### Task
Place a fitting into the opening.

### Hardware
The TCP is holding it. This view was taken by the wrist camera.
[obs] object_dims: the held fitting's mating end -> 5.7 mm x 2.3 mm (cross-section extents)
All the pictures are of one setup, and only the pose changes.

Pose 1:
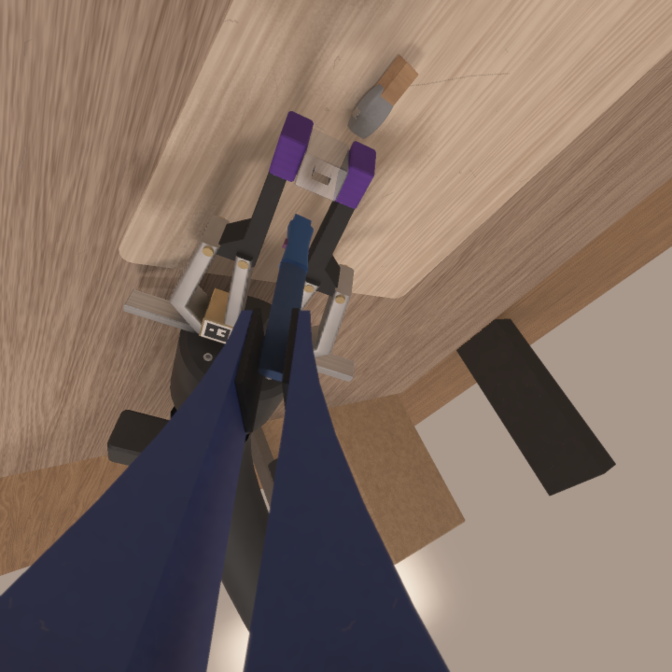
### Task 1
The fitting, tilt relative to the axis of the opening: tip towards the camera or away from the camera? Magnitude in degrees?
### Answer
Towards, 4°
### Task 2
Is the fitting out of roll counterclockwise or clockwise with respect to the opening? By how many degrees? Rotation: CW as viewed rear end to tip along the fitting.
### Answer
Clockwise, 4°
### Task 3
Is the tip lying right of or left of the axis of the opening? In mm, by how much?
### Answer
Left, 3.7 mm
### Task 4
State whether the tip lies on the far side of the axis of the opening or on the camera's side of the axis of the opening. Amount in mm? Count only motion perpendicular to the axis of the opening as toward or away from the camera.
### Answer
Far side, 9.3 mm
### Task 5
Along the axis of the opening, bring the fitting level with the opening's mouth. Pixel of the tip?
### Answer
(305, 202)
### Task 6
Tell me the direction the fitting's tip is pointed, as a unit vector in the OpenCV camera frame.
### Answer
[0.05, -0.74, 0.67]

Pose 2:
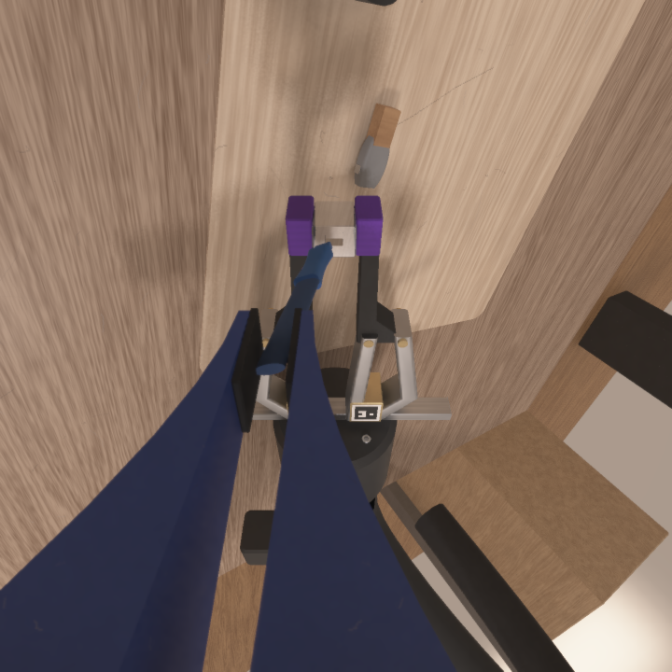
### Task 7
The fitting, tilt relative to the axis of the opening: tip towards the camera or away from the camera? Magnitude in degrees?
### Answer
Towards, 1°
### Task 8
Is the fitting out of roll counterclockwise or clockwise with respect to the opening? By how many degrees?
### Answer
Counterclockwise, 22°
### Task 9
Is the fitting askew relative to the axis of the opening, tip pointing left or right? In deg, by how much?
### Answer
Right, 10°
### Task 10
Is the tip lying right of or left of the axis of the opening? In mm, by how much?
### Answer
Left, 3.4 mm
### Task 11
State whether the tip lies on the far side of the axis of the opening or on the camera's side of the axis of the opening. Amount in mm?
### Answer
Far side, 0.4 mm
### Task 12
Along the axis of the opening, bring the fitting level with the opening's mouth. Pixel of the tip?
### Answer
(324, 243)
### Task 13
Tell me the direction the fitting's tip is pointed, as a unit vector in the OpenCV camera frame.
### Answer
[0.17, -0.59, 0.79]

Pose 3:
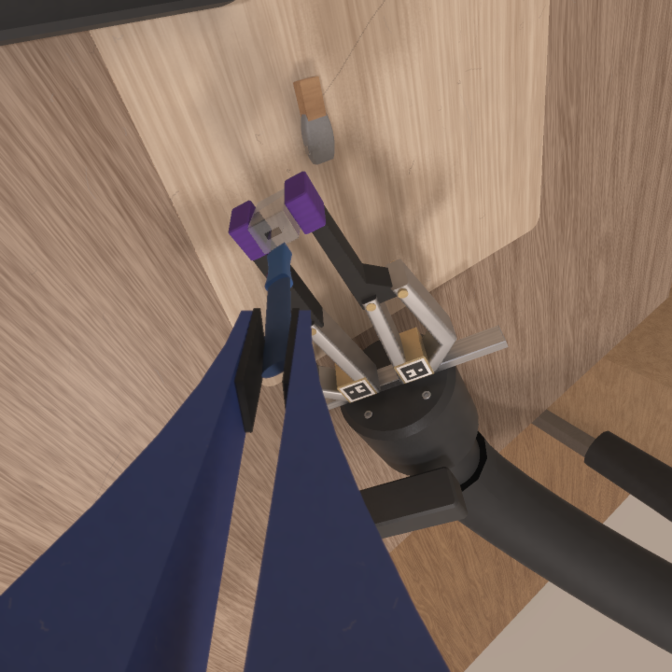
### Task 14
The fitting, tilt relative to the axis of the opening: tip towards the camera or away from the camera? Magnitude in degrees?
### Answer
Away, 4°
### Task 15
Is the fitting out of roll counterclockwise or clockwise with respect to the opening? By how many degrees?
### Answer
Counterclockwise, 5°
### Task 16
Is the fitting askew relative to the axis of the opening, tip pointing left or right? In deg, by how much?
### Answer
Left, 5°
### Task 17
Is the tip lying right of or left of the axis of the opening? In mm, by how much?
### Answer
Right, 3.4 mm
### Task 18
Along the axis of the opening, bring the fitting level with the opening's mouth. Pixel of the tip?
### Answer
(282, 234)
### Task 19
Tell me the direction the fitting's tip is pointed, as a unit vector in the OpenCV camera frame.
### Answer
[-0.10, -0.58, 0.81]

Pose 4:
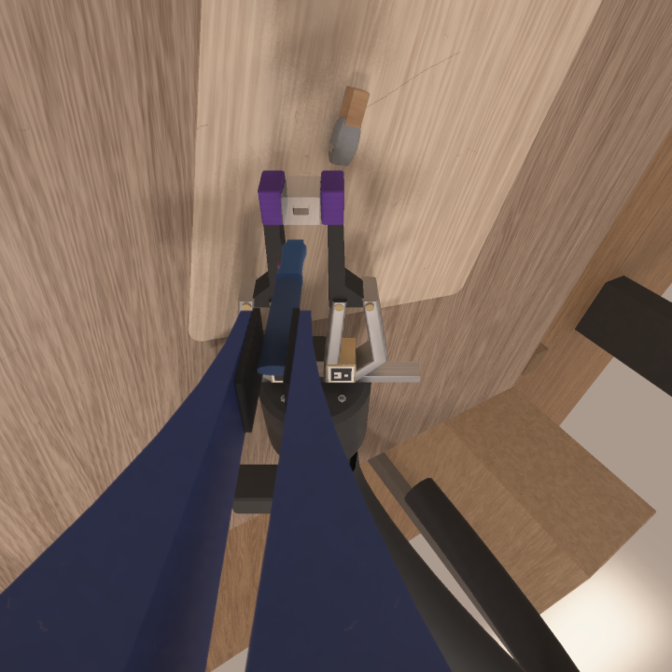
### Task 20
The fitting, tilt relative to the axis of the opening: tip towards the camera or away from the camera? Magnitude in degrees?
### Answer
0°
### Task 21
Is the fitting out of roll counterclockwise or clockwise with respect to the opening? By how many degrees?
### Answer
0°
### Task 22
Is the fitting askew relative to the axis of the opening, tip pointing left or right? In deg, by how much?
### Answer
0°
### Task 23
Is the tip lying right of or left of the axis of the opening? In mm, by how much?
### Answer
0.0 mm
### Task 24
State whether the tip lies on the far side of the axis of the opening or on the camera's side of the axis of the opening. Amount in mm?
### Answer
0.0 mm
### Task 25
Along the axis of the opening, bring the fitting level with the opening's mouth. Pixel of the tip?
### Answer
(300, 211)
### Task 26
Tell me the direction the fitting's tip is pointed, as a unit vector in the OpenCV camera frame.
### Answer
[0.00, -0.62, 0.78]
